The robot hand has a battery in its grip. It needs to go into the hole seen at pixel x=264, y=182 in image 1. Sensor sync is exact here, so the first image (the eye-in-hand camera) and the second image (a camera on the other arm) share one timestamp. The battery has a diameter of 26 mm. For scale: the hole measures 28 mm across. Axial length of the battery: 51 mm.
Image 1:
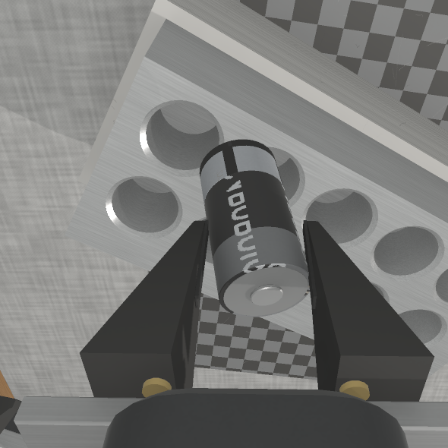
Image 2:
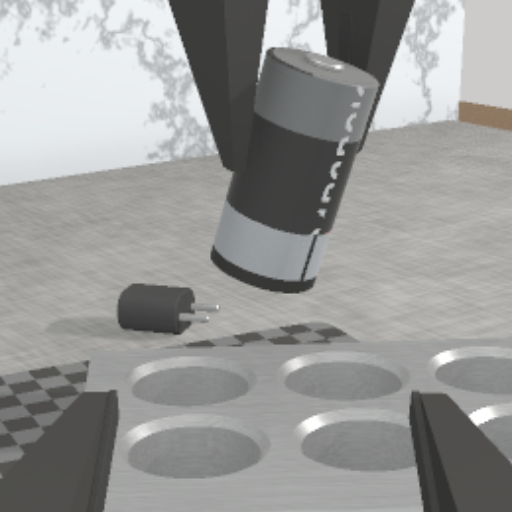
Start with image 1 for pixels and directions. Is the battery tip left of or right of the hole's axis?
Left
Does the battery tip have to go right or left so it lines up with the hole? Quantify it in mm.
Right, 10.0 mm
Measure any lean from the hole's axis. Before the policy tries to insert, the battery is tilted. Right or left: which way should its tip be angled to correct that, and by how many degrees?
Right, 10.6 degrees
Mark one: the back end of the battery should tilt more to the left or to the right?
left
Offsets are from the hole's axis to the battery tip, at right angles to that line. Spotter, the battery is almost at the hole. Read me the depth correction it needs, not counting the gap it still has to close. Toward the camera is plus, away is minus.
-19.5 mm
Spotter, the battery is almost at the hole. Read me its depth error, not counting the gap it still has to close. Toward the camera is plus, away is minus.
+19.5 mm
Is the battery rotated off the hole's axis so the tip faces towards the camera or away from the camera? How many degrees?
Towards, 13.0°
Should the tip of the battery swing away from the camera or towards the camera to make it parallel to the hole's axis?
Away
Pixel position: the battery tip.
[237, 168]
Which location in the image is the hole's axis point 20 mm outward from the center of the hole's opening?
[265, 211]
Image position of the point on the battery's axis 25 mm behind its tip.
[250, 224]
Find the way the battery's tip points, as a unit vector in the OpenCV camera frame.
[-0.16, -0.75, 0.64]
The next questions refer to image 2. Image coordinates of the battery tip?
[262, 269]
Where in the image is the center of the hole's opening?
[343, 374]
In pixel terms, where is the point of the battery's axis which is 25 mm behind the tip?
[291, 171]
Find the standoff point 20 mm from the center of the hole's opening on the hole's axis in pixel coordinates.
[344, 294]
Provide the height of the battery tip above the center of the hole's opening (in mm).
23.0 mm
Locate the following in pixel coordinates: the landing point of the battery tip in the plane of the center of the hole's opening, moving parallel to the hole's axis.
[262, 359]
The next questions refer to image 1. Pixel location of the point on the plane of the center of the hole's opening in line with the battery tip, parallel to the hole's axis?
[239, 137]
